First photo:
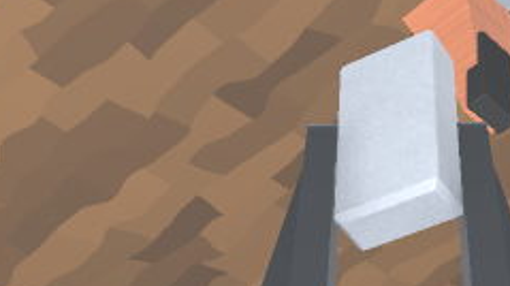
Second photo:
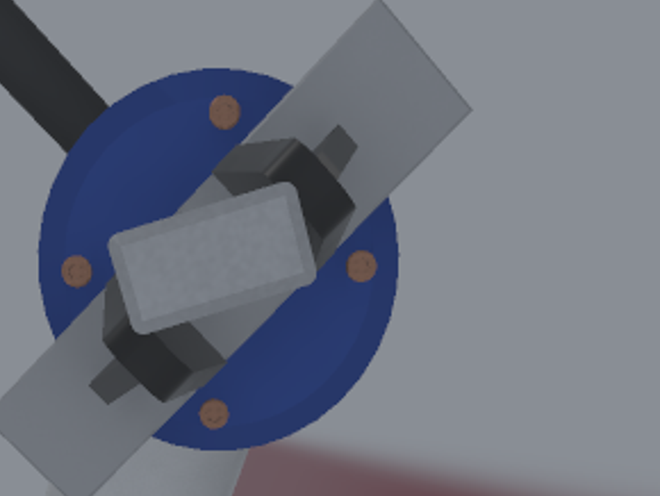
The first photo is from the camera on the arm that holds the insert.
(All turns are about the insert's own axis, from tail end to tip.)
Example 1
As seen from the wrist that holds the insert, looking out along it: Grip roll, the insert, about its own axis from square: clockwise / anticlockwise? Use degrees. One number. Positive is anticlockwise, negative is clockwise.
28.3
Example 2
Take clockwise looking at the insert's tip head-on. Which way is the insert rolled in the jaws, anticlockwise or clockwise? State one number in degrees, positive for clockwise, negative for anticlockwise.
28.3
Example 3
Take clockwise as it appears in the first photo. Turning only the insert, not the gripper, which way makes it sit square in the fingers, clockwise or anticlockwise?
clockwise
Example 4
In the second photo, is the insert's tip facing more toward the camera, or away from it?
toward
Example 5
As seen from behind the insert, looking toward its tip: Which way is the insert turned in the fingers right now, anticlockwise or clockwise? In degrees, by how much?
anticlockwise, 28.3 degrees
